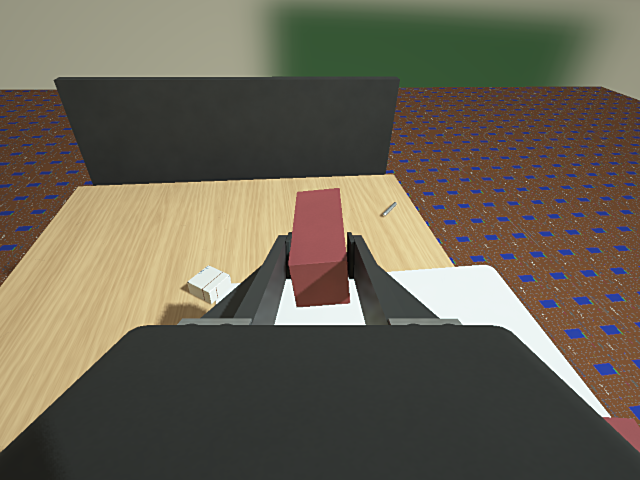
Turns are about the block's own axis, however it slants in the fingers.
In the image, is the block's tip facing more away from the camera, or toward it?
Away
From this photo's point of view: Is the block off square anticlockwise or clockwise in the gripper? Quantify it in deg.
Anticlockwise, 6°
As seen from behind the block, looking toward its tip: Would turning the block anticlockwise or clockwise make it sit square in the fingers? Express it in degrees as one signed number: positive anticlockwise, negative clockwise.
-6
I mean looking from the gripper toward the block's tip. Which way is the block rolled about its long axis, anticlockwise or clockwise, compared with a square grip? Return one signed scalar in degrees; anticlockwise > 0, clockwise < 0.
+6
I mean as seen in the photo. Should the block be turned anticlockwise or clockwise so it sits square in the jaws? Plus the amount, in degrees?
Clockwise, 6°
